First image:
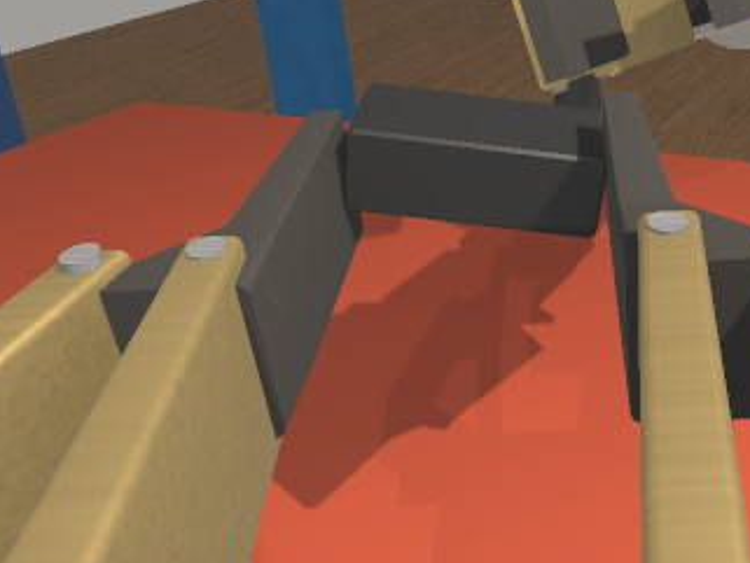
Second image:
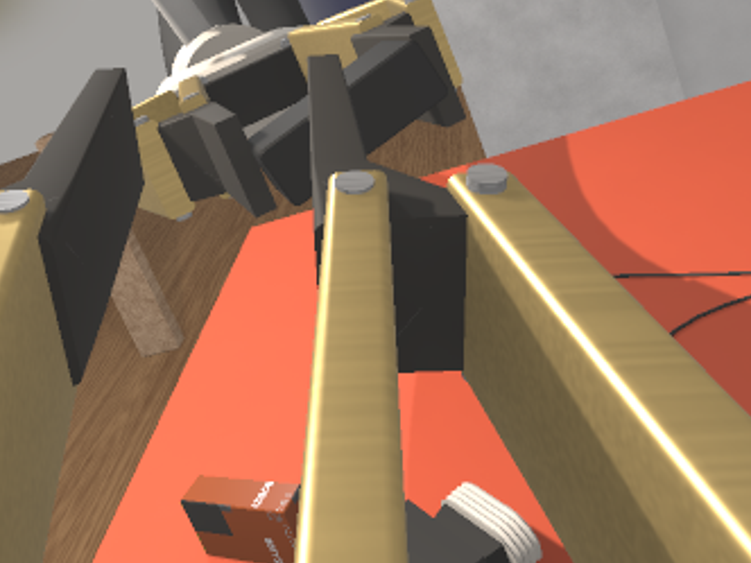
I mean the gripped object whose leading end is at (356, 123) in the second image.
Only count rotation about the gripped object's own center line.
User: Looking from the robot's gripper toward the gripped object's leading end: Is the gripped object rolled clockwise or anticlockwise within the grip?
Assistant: Clockwise
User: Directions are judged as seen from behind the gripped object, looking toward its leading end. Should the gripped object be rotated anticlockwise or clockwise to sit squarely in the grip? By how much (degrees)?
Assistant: 11.6° anticlockwise
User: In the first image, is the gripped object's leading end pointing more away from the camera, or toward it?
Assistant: Away
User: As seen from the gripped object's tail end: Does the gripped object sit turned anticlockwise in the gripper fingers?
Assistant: No
